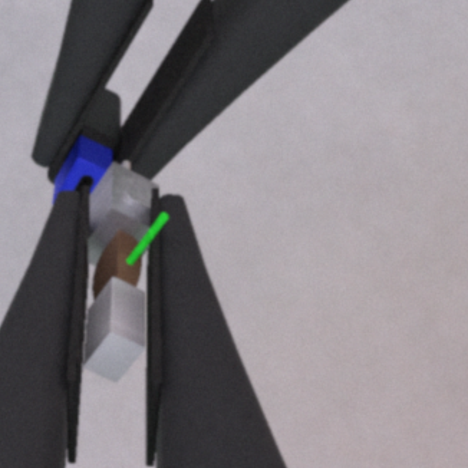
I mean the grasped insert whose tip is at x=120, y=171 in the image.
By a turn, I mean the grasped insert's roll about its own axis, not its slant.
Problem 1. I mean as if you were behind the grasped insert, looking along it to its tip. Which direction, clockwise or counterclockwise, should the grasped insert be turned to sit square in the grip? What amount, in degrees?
Counterclockwise, 29.0°

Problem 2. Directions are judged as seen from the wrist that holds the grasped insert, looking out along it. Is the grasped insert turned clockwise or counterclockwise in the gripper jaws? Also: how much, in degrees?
Clockwise, 29.0°

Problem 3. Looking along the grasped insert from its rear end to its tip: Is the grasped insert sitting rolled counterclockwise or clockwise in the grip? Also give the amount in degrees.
Clockwise, 29.0°
